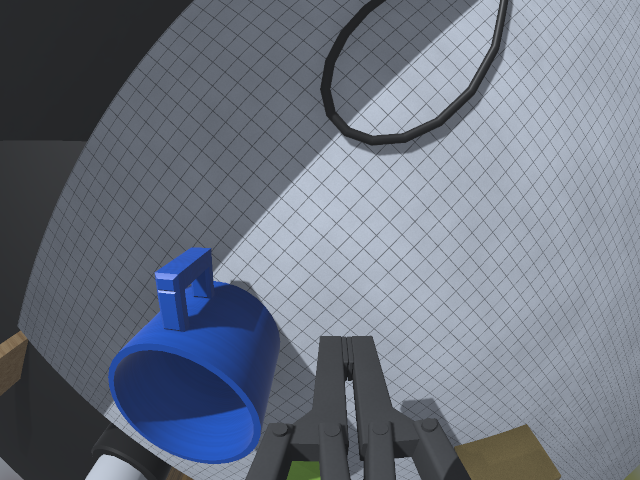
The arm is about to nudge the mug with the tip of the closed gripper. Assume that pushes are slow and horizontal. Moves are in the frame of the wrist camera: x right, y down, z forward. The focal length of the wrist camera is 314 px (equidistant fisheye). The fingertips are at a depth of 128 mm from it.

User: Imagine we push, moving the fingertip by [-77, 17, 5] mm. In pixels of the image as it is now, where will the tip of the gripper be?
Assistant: [183, 368]

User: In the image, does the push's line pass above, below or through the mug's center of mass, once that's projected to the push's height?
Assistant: Above it

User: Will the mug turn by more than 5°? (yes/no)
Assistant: yes

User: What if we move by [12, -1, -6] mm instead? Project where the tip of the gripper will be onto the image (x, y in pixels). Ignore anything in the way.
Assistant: [377, 347]

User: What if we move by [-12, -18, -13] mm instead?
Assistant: [318, 312]

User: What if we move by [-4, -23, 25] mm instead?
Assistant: [334, 285]

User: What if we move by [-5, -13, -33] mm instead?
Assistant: [339, 341]

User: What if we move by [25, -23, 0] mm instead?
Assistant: [405, 292]

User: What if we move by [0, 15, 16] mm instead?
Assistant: [342, 363]

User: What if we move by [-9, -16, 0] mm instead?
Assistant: [324, 310]

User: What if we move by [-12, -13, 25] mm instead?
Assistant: [317, 305]
